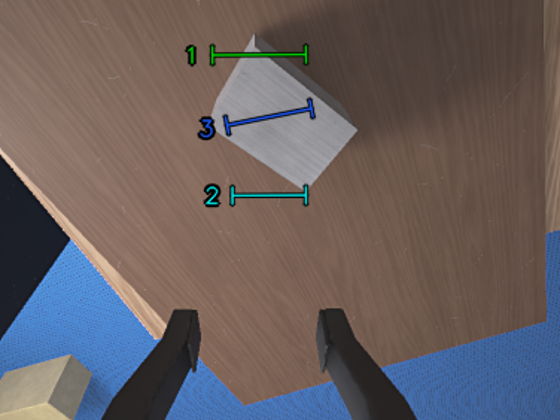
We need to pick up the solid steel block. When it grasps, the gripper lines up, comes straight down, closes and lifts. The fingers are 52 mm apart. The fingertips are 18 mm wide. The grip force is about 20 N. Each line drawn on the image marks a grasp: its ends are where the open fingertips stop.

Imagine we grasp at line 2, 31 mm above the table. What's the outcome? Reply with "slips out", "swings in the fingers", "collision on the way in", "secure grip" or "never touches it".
never touches it
